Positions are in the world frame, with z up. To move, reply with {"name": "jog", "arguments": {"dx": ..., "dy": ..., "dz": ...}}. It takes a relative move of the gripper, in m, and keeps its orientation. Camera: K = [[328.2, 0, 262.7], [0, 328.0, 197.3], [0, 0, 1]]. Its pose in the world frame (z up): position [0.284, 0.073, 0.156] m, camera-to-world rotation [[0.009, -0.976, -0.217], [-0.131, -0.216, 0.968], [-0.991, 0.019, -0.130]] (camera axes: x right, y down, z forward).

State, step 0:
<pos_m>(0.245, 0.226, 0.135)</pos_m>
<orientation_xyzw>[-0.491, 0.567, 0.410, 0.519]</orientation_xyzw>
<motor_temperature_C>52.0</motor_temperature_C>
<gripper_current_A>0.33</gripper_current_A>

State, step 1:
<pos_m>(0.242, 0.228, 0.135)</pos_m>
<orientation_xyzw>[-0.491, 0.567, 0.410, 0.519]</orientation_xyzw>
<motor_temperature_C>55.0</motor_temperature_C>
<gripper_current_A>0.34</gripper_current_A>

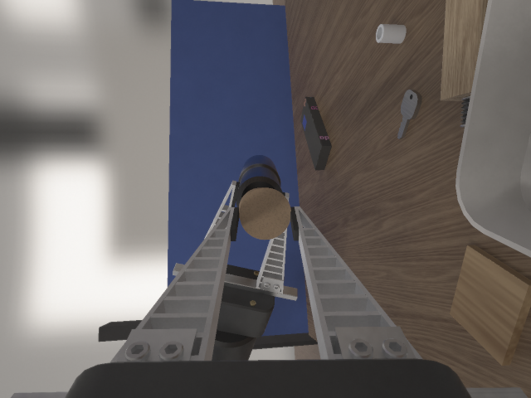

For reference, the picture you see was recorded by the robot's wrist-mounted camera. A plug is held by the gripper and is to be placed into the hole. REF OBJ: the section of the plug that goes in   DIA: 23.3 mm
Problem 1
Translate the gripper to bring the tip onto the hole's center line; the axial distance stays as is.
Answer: {"name": "jog", "arguments": {"dx": 0.002, "dy": 0.000, "dz": -0.002}}
